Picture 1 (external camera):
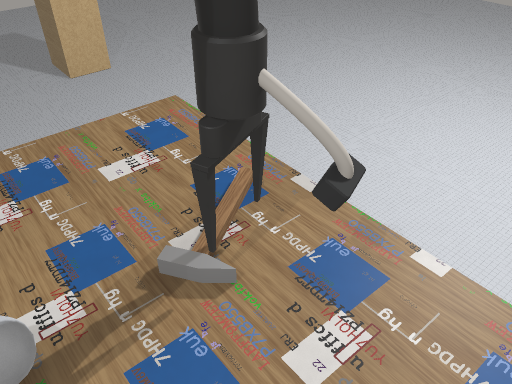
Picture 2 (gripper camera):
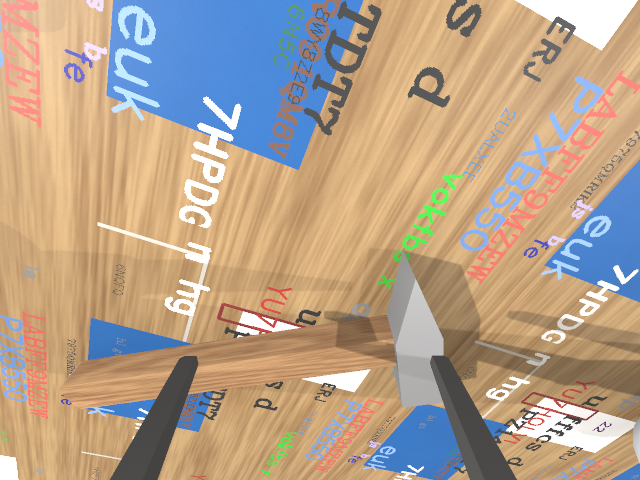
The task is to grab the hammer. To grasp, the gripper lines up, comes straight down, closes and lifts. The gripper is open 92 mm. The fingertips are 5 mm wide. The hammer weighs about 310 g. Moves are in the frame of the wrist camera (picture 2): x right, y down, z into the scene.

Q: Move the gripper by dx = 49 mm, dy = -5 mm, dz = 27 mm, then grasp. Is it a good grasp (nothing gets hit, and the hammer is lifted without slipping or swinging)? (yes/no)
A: yes

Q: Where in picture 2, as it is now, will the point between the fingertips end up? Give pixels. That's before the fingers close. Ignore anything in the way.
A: (417, 328)

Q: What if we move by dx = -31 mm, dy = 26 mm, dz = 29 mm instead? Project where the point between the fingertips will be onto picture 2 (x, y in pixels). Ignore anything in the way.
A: (251, 390)

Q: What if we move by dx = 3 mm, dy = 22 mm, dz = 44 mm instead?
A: (321, 370)
